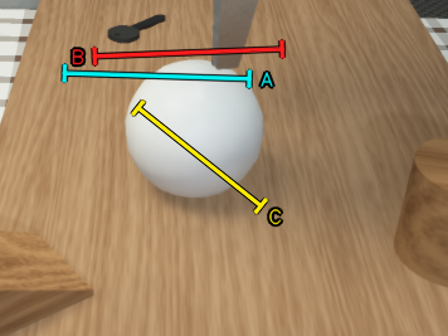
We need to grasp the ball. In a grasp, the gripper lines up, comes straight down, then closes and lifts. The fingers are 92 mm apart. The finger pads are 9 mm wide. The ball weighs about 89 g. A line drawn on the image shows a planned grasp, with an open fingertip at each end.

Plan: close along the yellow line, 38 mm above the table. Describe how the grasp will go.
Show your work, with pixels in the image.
Open fingertips: (138, 107) and (260, 205)
Way in: a finger hits the ball at (146, 80).
Answer: A finger hits the ball on the way in.
